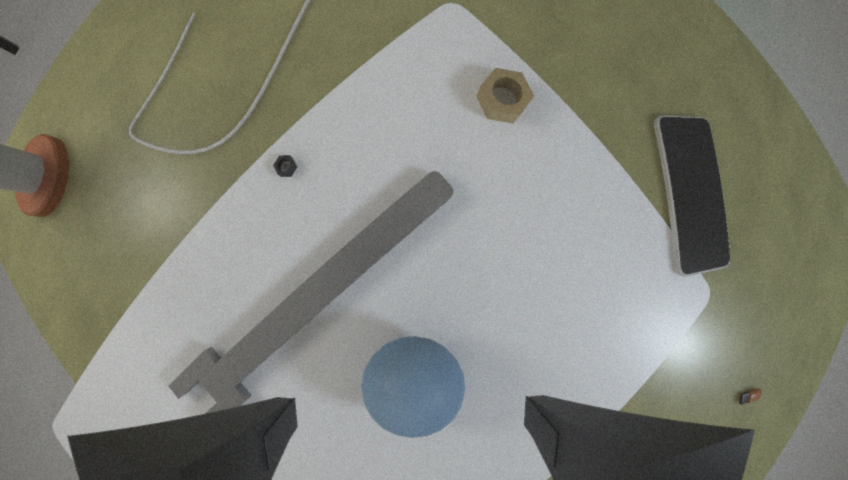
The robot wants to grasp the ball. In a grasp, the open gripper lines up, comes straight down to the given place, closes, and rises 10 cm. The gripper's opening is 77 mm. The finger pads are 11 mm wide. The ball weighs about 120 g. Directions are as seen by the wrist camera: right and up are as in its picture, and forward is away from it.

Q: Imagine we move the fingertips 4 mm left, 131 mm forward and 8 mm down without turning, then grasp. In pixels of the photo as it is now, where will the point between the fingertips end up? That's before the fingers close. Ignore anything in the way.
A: (411, 341)

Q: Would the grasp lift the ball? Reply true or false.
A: false

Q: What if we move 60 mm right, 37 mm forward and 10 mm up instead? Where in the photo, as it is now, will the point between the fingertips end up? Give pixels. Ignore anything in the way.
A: (553, 351)

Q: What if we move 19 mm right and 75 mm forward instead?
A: (452, 353)
